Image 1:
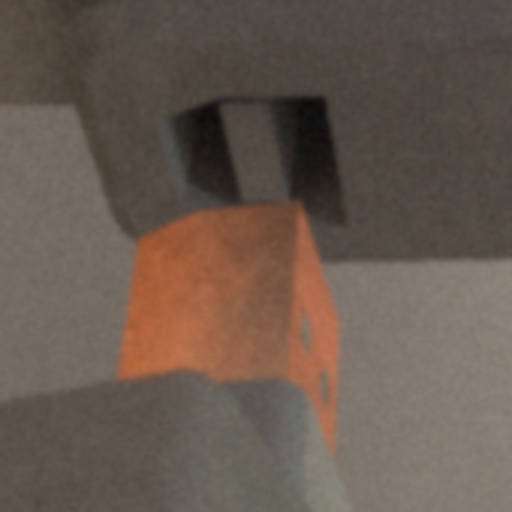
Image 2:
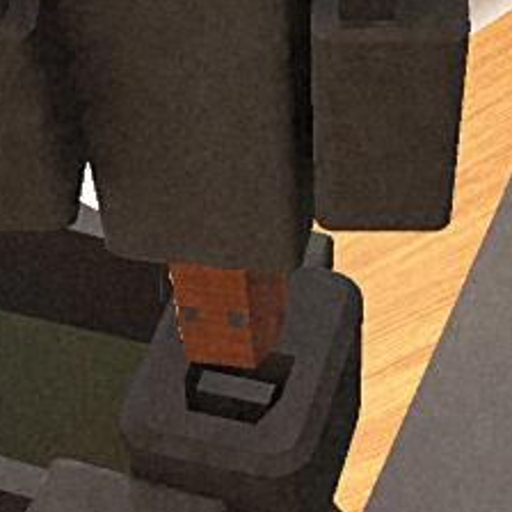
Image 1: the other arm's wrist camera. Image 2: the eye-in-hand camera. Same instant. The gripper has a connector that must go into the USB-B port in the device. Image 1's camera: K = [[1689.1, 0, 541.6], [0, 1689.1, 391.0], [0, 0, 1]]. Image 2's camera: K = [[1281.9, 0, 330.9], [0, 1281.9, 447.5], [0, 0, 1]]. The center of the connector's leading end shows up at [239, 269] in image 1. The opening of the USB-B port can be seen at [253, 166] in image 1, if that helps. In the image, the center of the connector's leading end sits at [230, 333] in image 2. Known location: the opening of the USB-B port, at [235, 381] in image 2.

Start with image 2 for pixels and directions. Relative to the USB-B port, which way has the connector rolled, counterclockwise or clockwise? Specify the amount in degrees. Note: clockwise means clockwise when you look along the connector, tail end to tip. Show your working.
Across its tip, its midline runs from [182, 327] to [279, 338]
Matched to the USB-B port, that would run from [183, 324] to [278, 342]
So it's rolled about 5° counterclockwise
Final answer: counterclockwise, 5°

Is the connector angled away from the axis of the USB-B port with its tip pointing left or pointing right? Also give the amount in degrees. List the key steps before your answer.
Tip at [230, 333]
30 mm back along its center line: [190, 4]
If it were straight, that would be at [197, 18]
The difference has a component of 5.1 px left
At about 16.2 px/mm, that's 5.1 / 16.2 = 0.3 mm
Its tail end leans asin(0.3 / 30) = 1° that way, so its tip points right
Final answer: right, 1°

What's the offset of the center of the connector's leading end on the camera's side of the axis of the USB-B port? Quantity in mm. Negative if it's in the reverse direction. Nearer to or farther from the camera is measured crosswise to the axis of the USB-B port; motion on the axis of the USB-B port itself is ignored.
0.0

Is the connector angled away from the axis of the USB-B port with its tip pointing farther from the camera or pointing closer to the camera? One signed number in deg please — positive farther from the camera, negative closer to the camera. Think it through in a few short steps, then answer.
If it were straight, the connector would be seen about 40° from end-on
It's seen about 43° from end-on
Its tail end leans 43 - 40 = 3° farther from the camera, so its tip points closer to the camera
Final answer: -3

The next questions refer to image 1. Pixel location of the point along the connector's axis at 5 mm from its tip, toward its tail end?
[231, 356]

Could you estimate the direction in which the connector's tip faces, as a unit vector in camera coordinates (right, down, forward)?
[-0.04, -0.78, 0.62]

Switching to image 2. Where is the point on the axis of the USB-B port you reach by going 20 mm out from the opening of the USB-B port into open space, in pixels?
[216, 210]

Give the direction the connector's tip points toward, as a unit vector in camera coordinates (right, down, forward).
[0.02, 0.61, 0.79]

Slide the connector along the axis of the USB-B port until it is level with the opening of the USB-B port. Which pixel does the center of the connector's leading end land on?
[235, 381]

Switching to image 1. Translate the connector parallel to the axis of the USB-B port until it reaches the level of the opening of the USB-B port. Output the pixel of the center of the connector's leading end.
[254, 166]
